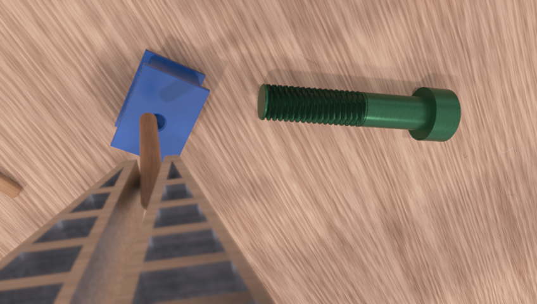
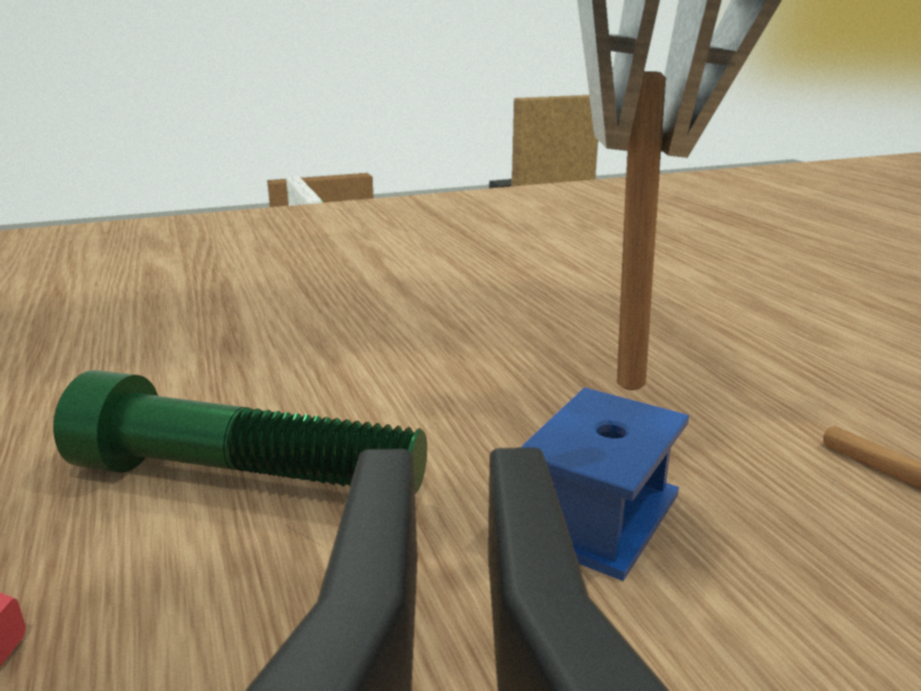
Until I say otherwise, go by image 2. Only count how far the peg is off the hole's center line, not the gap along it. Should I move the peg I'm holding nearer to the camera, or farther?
I should move it farther.
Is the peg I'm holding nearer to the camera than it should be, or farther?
It's nearer than it should be.
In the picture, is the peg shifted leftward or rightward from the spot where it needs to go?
It's shifted rightward.
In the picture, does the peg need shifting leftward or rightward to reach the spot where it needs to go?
It needs shifting leftward.
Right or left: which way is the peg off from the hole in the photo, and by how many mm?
Right, 4 mm
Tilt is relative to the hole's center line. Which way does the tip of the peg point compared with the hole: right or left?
Right
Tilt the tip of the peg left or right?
Left
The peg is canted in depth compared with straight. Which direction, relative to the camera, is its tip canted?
Away from the camera
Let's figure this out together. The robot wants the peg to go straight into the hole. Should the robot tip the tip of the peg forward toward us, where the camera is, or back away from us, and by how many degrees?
Forward toward us, 4 degrees.
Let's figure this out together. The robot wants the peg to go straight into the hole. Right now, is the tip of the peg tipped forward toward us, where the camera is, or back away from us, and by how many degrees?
Back away from us, 4 degrees.
